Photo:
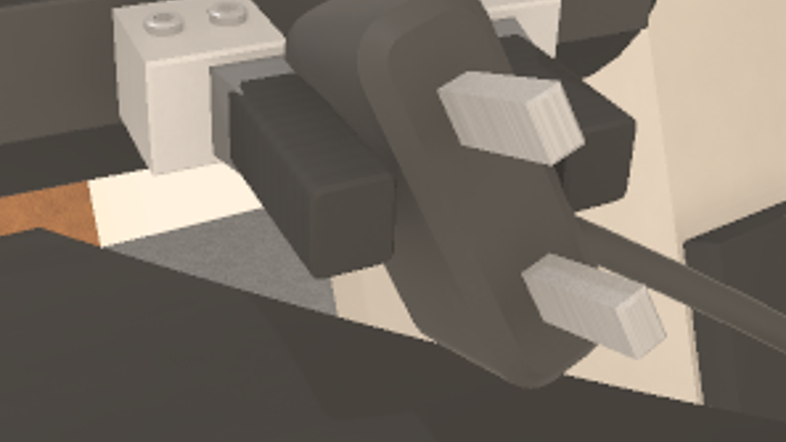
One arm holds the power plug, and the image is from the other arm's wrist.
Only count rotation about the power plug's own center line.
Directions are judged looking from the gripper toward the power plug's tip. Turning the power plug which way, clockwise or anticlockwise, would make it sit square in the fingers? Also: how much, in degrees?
anticlockwise, 18.8°
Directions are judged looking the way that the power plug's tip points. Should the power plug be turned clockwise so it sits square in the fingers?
no
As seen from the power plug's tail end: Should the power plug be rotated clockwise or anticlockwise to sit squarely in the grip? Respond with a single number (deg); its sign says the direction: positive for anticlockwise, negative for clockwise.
18.8
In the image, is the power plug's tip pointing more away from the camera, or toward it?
toward
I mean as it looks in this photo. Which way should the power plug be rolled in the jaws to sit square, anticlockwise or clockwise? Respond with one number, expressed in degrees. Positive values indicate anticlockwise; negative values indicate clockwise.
-18.8
